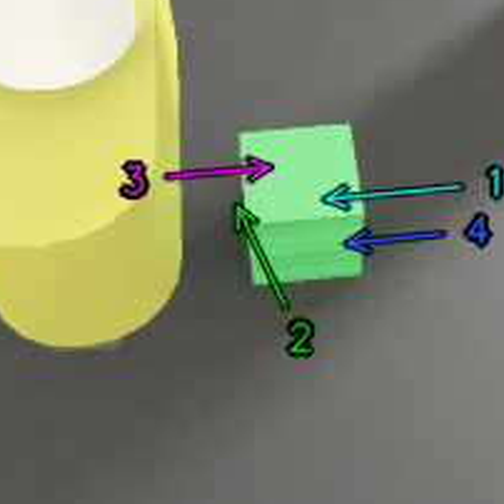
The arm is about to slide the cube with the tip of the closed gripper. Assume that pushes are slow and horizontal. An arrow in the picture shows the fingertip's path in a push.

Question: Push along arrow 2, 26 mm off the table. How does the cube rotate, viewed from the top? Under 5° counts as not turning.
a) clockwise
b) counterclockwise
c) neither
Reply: a
